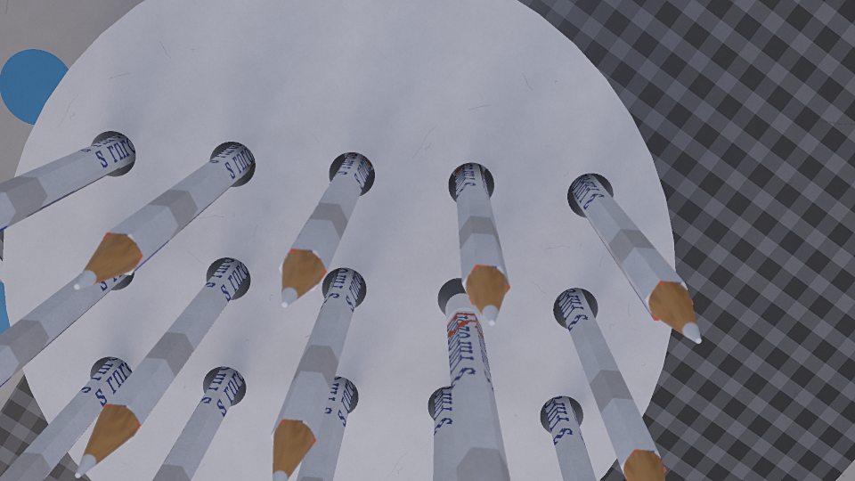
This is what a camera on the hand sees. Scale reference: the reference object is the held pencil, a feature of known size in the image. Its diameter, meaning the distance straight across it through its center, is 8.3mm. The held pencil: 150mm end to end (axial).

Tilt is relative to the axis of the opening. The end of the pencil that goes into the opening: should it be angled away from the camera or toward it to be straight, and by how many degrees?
Toward the camera, 2°
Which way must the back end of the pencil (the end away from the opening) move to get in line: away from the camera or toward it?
Away from the camera
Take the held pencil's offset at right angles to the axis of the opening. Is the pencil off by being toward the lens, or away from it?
Toward the lens, 3.1 mm.
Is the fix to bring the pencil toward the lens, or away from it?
Away from the lens, 3.1 mm.
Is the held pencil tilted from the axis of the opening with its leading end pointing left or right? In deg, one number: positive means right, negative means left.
-1
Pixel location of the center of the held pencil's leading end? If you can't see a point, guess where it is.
[462, 308]
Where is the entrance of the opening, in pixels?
[460, 299]
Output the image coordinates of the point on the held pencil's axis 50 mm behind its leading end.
[470, 376]
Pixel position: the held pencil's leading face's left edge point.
[449, 308]
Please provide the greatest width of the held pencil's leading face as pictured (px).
25 px
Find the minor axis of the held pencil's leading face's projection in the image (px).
24 px
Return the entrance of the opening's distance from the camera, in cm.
26.0 cm
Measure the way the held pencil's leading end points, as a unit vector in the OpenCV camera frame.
[0.00, -0.21, 0.98]
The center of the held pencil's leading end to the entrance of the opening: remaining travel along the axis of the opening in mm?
17.2 mm
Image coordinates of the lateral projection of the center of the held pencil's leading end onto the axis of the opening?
[461, 319]
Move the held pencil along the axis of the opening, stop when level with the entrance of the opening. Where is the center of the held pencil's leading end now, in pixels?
[460, 288]
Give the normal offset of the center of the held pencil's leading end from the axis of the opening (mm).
3.1 mm
